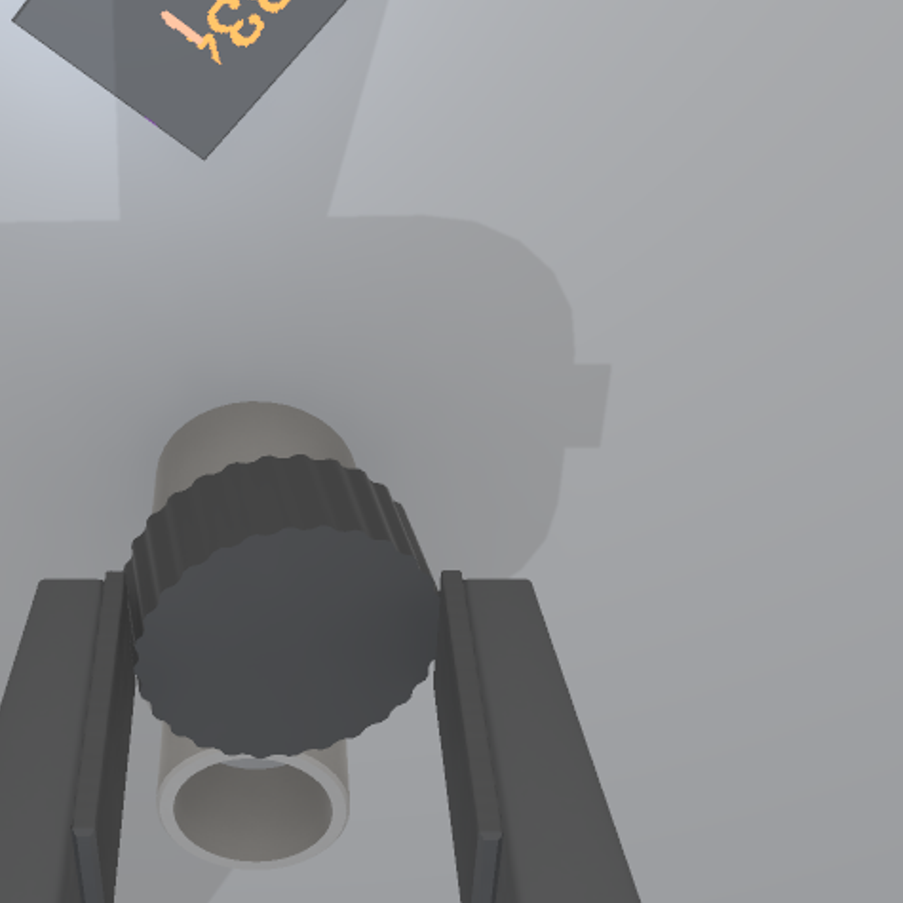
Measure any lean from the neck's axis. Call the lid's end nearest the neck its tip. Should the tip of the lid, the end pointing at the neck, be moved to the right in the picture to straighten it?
Yes
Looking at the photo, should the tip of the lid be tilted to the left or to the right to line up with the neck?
To the right.
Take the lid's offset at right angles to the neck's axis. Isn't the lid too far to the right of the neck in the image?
Yes
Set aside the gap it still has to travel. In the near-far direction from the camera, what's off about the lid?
It's too near the camera.
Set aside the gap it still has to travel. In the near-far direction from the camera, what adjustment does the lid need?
Move it farther from the camera.
